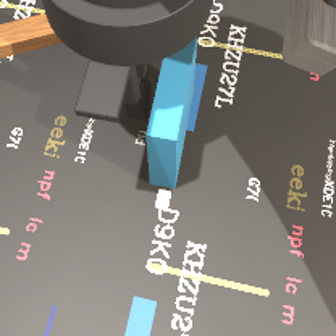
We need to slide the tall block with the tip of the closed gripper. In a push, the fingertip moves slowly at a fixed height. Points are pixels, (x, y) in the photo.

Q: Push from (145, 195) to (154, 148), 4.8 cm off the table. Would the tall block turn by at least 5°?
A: No.
